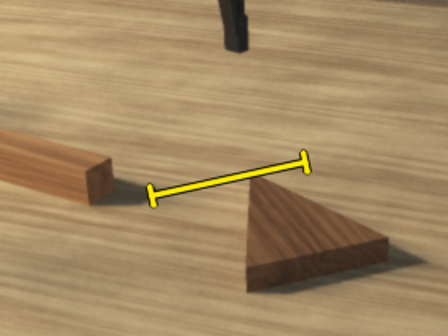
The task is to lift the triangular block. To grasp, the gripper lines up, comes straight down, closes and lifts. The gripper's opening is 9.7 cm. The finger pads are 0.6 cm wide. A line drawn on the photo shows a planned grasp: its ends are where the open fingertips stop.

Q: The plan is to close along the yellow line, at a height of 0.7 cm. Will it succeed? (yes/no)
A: no
